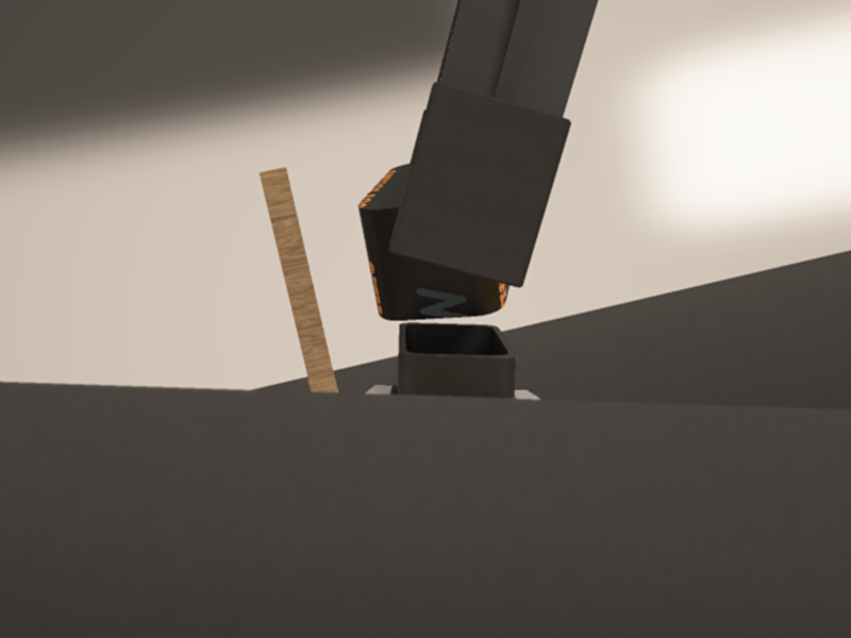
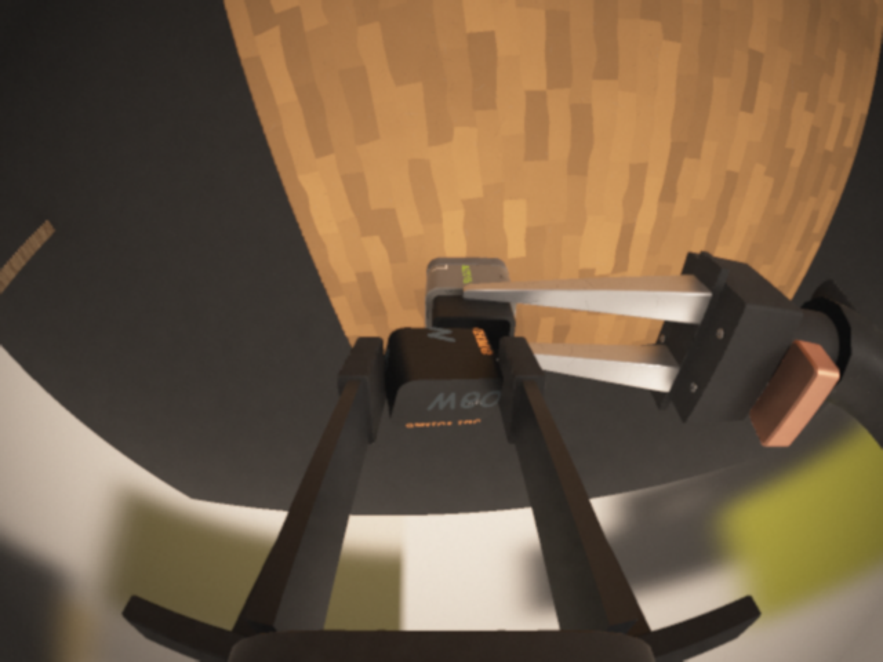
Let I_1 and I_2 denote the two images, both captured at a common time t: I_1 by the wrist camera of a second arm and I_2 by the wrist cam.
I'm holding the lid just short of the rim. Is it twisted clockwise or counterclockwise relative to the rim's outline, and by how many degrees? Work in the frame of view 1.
Clockwise, 13 degrees.
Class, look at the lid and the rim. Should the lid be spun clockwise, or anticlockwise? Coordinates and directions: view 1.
anticlockwise
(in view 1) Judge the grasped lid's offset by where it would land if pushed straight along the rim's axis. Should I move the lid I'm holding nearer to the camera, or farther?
I should move it nearer.
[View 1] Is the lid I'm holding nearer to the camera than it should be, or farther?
It's farther than it should be.
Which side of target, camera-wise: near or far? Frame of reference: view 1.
Far.
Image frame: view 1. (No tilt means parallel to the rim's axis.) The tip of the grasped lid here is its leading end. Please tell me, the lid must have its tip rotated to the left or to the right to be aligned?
To the left.
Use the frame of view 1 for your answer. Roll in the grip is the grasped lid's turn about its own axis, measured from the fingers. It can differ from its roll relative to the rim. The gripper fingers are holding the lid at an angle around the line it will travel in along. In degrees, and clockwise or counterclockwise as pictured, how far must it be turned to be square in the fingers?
15 degrees, counterclockwise
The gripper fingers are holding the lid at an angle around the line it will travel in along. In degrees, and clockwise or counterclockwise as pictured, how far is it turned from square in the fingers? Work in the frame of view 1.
15 degrees, clockwise
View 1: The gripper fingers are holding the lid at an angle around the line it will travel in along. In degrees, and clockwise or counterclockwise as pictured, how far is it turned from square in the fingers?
15 degrees, clockwise
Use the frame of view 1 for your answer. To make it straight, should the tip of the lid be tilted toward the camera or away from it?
The tip should be tilted 14° toward the camera.
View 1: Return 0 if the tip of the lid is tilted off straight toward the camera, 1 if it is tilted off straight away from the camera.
1
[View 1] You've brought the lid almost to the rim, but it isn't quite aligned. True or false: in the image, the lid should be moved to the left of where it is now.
False
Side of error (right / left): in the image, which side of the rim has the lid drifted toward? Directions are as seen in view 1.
Left
